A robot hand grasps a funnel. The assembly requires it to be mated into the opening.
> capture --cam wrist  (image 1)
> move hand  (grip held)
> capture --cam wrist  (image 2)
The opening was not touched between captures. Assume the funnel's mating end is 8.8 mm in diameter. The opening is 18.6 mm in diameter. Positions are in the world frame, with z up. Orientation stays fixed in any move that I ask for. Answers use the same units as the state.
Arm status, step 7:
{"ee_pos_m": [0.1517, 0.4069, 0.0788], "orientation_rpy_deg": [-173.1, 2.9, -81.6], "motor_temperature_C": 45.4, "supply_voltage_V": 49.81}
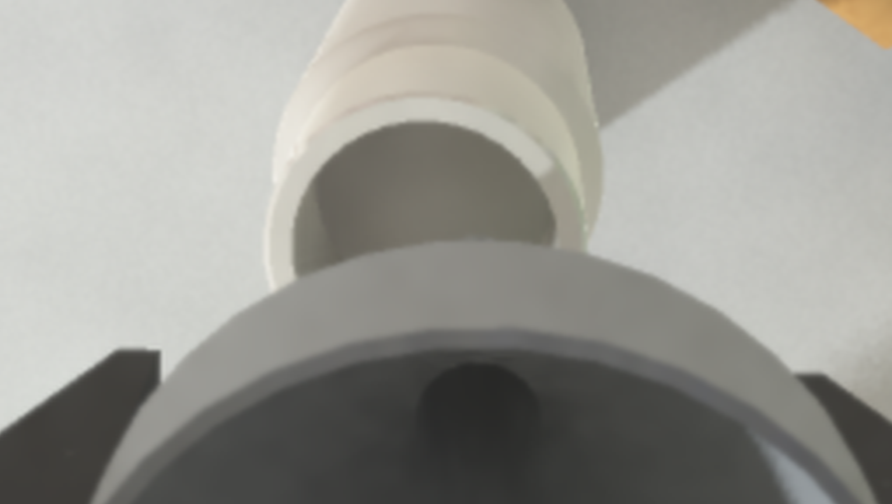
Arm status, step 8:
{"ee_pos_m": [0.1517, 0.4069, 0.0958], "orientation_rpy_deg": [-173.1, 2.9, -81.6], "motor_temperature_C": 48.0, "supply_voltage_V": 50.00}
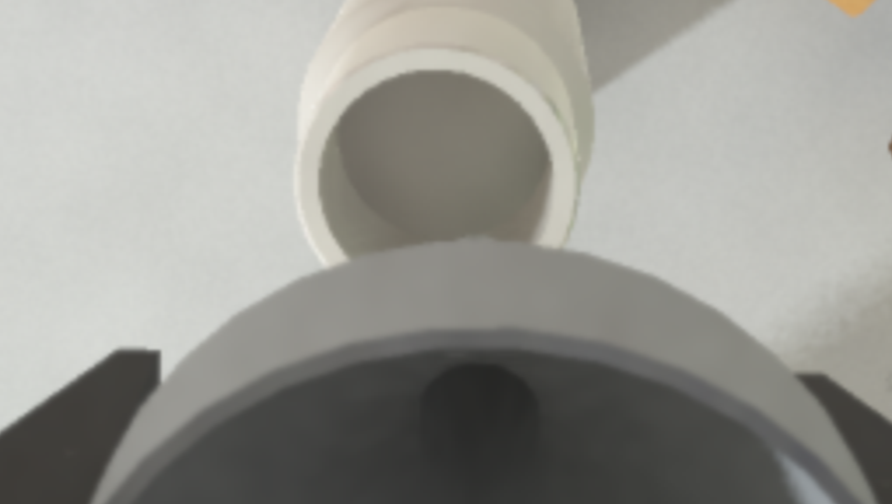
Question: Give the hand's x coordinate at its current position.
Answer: 0.1517
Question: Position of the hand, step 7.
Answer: [0.1517, 0.4069, 0.0788]
